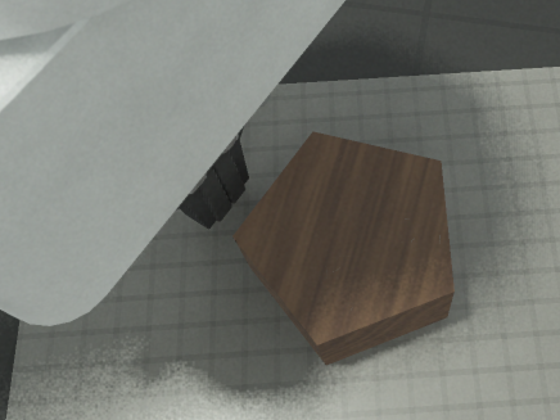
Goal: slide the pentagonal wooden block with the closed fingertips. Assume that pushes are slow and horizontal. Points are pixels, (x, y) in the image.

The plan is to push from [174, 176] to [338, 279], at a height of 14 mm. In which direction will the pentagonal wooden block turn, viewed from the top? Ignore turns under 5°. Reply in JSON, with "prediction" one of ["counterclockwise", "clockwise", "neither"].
{"prediction": "counterclockwise"}
